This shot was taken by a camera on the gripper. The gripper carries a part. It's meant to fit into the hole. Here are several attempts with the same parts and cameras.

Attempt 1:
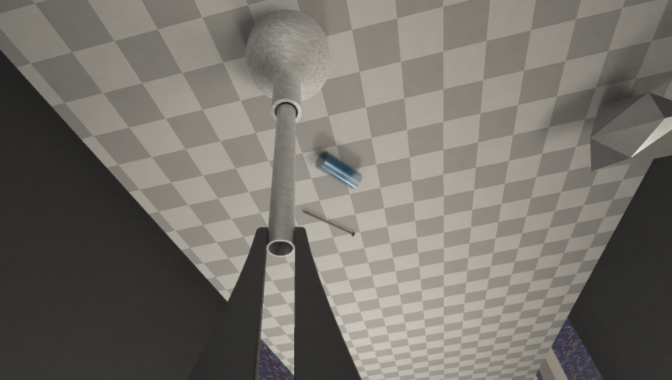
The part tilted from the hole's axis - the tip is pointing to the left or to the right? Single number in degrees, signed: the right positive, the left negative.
0

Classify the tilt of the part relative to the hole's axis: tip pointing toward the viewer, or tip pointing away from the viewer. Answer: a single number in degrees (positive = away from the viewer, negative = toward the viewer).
0

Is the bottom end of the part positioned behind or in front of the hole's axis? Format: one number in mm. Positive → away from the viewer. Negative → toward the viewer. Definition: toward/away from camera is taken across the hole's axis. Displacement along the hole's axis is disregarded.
0

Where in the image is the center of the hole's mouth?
[286, 112]

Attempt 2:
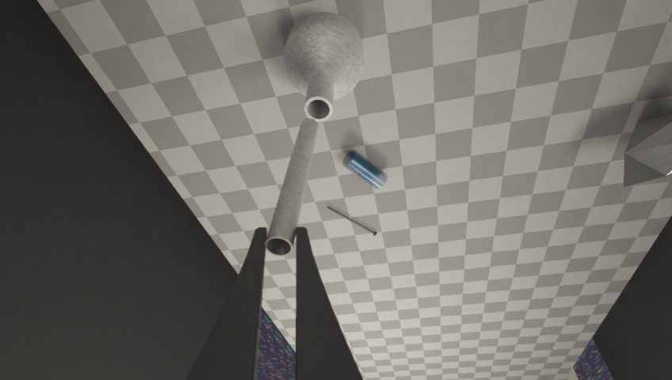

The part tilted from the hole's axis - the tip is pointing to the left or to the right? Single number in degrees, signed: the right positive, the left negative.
3

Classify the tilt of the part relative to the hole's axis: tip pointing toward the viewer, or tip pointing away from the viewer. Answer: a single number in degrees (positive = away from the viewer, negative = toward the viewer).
6

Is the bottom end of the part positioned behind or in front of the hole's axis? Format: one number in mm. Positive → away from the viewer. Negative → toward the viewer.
5

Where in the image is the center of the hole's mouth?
[318, 109]

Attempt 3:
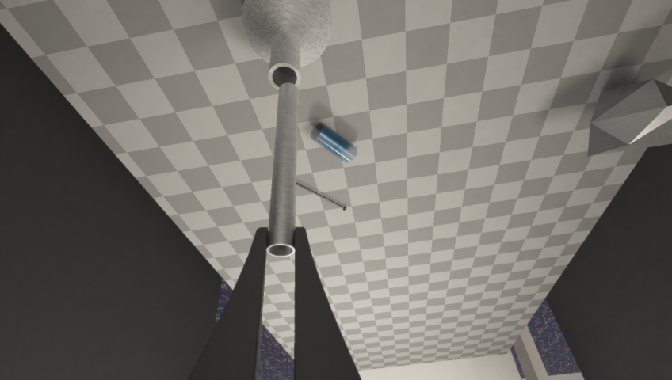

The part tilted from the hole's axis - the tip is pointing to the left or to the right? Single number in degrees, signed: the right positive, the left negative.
0

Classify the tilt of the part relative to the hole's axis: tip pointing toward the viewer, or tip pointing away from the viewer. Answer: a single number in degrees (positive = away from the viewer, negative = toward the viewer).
-5

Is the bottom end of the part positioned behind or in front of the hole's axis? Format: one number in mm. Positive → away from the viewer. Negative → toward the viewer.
5

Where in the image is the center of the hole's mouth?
[284, 77]

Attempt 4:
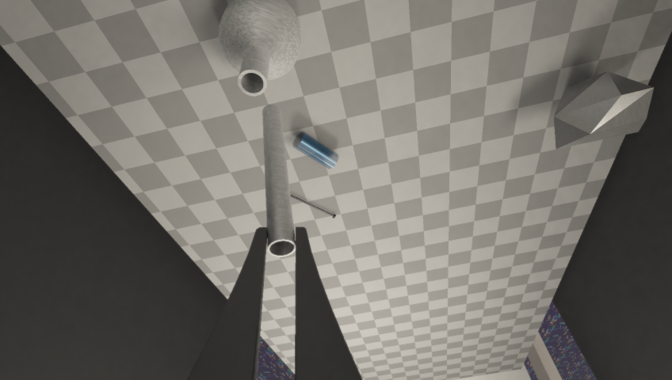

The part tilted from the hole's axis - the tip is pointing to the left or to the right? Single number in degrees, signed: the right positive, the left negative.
-5

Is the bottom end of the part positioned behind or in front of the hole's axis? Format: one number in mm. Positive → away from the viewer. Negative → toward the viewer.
2

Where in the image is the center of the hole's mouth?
[252, 83]

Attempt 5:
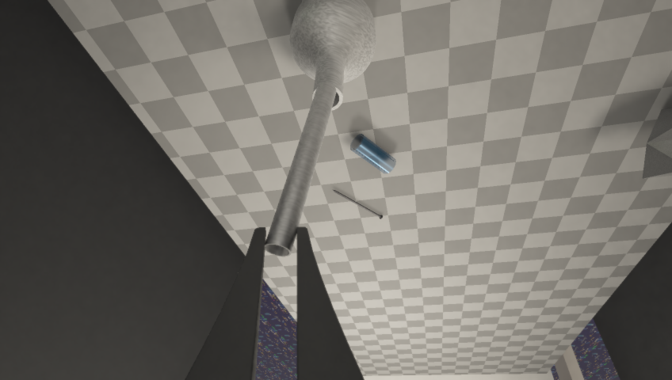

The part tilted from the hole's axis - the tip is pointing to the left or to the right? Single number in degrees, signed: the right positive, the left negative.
8

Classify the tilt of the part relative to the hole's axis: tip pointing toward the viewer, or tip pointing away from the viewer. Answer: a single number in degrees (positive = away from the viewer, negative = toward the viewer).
-6

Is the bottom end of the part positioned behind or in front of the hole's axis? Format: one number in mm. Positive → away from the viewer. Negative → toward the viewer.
-10

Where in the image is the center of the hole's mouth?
[327, 98]
